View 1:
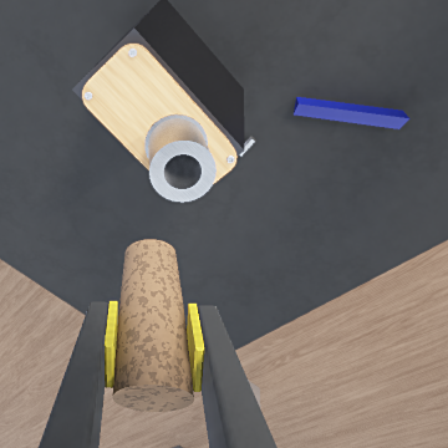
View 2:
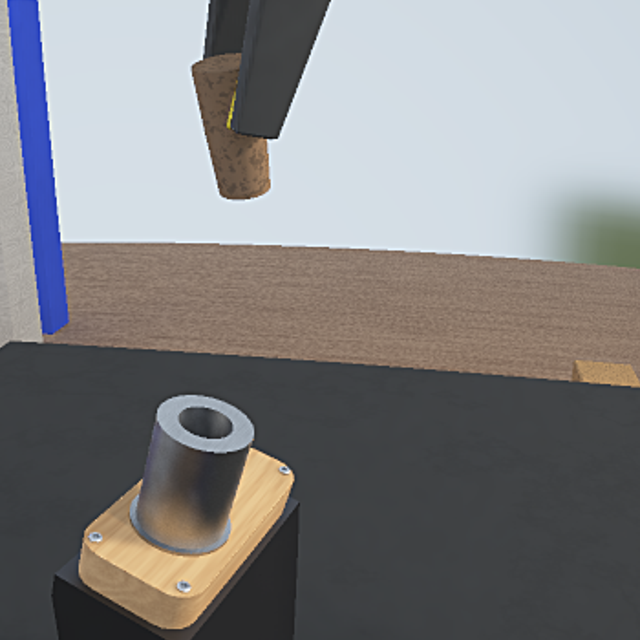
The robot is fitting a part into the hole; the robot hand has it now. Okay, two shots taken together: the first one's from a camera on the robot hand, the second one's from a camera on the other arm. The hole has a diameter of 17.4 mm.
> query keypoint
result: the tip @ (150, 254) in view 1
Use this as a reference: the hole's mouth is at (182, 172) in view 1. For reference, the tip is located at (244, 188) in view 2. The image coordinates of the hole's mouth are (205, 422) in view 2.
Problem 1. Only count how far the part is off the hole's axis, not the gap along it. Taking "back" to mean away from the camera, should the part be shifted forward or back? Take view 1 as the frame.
back
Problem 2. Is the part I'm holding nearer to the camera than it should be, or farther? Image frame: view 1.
It's nearer than it should be.
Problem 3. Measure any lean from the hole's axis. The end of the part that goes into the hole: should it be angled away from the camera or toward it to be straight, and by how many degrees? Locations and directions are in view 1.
Away from the camera, 22°
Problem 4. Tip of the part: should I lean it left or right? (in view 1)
Left.
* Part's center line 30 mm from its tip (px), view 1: (152, 361)
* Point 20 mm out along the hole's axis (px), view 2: (220, 366)
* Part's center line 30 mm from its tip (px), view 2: (229, 90)
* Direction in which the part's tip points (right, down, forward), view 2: [0.20, 0.77, 0.60]
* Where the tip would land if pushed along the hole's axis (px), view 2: (196, 394)
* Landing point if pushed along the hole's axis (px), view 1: (147, 167)
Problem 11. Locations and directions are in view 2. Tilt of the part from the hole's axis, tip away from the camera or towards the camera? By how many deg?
Away, 10°
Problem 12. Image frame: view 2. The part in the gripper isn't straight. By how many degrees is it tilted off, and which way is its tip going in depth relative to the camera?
10°, tip away from the camera
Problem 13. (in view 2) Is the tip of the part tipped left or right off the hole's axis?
Right
